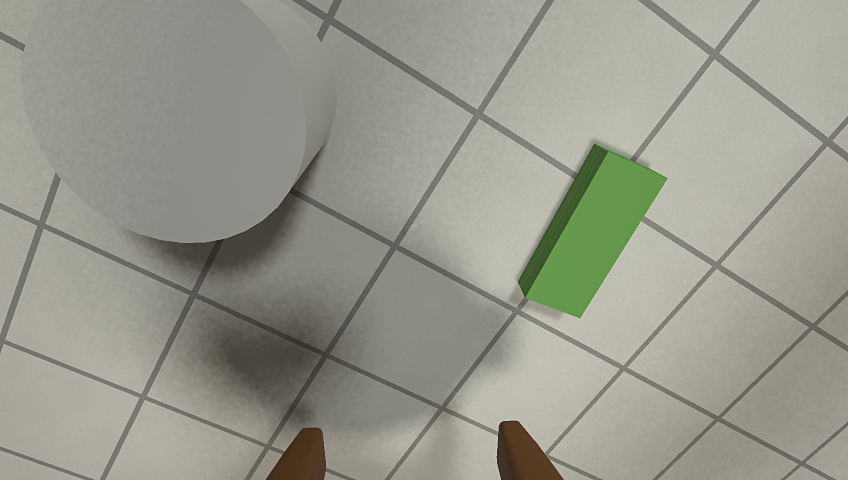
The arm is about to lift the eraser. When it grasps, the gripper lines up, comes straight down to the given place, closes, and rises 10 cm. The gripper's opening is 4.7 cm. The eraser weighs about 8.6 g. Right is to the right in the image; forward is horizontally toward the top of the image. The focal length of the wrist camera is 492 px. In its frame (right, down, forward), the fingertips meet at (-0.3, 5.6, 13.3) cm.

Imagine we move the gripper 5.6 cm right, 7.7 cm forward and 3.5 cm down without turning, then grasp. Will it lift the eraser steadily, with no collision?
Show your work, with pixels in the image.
Open fingertips: (523, 134) and (689, 131)
Their height above the table: 0.7 cm
Way in: clear.
The fingers overlap it by 0.4 cm from their tips.
They only catch its edge, so the first finger pushes it aside.
Answer: No.
